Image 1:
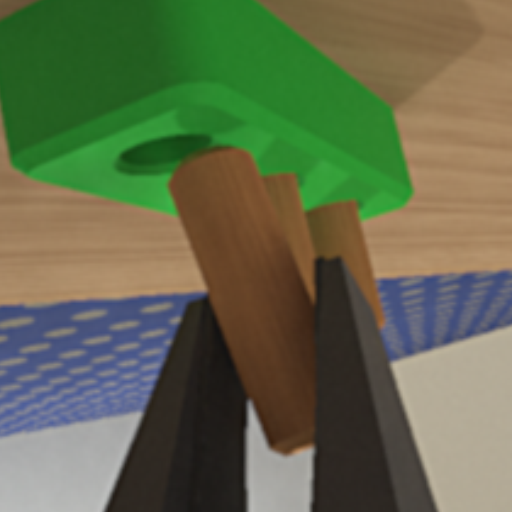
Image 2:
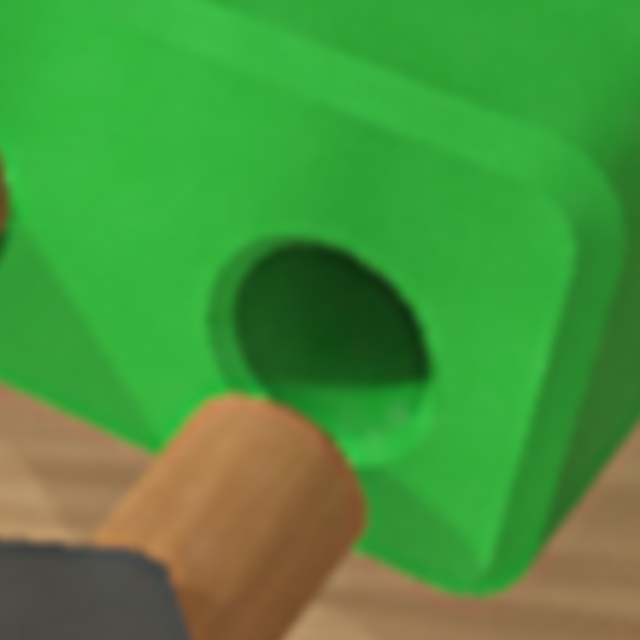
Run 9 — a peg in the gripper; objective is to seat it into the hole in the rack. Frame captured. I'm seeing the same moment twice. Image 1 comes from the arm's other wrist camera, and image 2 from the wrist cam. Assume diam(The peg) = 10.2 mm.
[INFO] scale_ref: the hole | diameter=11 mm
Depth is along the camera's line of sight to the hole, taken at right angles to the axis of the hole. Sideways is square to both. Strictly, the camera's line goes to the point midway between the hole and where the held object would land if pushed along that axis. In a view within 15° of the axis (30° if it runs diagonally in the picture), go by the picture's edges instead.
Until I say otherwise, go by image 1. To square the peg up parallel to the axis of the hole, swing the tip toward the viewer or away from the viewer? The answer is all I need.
toward
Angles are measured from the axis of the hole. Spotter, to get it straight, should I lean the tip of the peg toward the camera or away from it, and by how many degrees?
Toward the camera, 4°
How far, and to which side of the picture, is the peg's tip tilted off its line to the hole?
9° to the left
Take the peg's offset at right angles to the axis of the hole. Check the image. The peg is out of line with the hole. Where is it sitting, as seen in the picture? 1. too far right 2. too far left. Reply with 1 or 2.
1
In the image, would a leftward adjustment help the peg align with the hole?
Yes
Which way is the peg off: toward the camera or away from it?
Toward the camera, 2.7 mm.
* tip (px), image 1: (206, 162)
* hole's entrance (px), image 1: (168, 155)
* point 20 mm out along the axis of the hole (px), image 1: (203, 322)
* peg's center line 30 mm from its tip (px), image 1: (304, 409)
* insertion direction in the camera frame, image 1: [-0.22, -0.96, 0.16]
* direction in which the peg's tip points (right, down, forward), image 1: [-0.37, -0.90, 0.22]
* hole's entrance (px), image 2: (320, 354)
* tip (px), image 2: (289, 460)
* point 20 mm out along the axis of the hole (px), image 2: (98, 582)
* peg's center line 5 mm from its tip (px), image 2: (237, 526)
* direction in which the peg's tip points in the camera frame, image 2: [0.56, -0.68, 0.47]
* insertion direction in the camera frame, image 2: [0.55, -0.58, 0.60]
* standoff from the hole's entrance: 2.5 mm
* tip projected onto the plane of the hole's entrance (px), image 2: (314, 434)
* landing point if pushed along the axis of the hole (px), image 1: (201, 141)
